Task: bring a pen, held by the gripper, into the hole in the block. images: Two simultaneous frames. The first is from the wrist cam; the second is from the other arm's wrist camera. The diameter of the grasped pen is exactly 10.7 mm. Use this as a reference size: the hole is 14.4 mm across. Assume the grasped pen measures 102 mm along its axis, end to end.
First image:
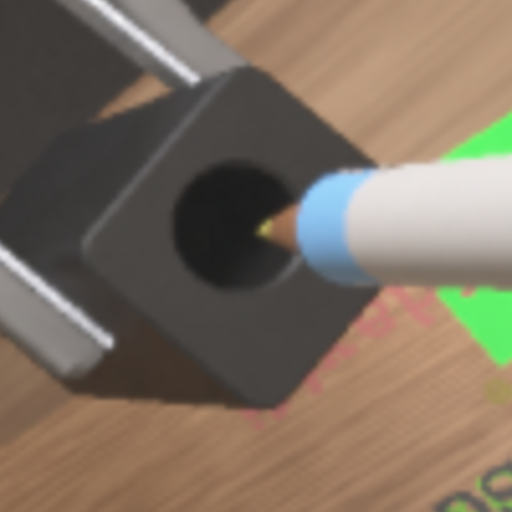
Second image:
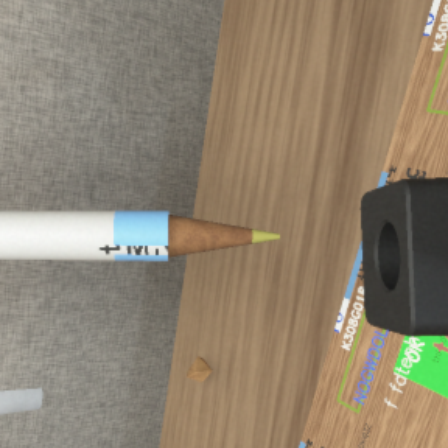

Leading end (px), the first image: [264, 230]
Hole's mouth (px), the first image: [240, 227]
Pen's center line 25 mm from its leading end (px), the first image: [362, 227]
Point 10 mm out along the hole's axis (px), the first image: [272, 221]
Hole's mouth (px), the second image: [386, 256]
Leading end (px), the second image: [279, 236]
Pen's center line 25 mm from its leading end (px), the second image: [160, 235]
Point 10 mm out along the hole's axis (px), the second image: [338, 257]
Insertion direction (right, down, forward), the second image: [1.00, -0.03, -0.06]
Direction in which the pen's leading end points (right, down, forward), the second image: [1.00, 0.01, -0.09]
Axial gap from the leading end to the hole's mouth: 2.27 cm
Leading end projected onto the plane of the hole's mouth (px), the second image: [390, 232]
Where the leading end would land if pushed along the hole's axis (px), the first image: [192, 242]

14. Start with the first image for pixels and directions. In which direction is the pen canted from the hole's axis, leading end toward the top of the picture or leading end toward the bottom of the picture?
Up

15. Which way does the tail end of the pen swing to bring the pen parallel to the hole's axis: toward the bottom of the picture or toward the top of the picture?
Up

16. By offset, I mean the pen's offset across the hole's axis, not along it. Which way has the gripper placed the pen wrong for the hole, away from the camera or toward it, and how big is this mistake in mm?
Toward the camera, 5.7 mm.

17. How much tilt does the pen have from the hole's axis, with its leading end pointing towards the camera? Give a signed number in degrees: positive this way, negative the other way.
-1

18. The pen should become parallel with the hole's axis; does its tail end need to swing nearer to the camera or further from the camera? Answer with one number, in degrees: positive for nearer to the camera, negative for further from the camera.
-1

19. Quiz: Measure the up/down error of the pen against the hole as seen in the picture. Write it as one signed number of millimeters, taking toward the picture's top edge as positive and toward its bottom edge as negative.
-0.8 mm

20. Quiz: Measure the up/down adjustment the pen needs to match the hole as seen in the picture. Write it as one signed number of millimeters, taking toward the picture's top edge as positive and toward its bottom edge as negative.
+0.8 mm
